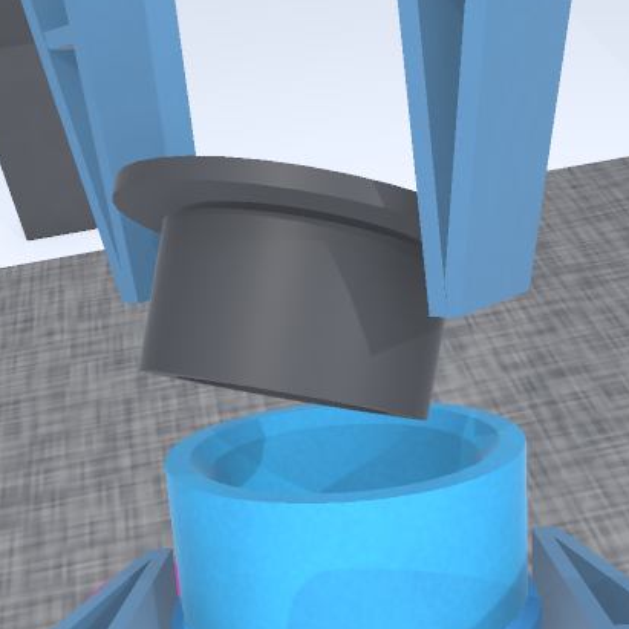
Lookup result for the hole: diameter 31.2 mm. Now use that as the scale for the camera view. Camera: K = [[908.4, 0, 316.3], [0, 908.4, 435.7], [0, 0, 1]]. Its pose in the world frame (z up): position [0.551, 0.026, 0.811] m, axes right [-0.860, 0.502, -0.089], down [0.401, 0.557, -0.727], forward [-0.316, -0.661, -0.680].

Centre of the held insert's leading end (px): [284, 395]
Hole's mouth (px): [343, 442]
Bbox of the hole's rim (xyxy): [207, 409, 481, 486]
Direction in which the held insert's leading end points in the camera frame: [-0.17, 0.99, 0.01]
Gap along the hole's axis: 8.0 mm
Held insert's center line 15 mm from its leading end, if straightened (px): [271, 247]
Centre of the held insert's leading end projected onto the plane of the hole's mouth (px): [290, 470]
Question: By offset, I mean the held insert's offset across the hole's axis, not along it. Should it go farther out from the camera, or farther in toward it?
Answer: Farther out from the camera, 9.0 mm.
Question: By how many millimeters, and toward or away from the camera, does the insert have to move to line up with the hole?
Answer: 9.0 mm away from the camera.
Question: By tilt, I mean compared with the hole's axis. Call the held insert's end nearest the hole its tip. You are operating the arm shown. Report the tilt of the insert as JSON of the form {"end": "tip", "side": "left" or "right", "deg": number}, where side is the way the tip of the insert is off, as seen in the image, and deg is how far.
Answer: {"end": "tip", "side": "left", "deg": 14}
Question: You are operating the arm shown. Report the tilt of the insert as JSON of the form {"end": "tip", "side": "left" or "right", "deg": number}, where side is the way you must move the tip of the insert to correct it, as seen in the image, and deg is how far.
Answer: {"end": "tip", "side": "right", "deg": 14}
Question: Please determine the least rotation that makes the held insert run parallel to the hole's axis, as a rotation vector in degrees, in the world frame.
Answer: [-7, 18, 6]
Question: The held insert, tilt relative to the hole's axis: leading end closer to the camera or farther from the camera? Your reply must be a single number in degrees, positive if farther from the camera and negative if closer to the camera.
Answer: -15
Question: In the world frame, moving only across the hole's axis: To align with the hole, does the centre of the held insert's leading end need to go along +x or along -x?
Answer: -x
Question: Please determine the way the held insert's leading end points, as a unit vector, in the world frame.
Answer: [0.54, 0.46, -0.71]
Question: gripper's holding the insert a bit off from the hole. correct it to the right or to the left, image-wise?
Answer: to the right
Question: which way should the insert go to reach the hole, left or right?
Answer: right
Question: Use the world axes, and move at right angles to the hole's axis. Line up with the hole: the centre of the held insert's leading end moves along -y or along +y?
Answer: -y
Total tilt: 20°
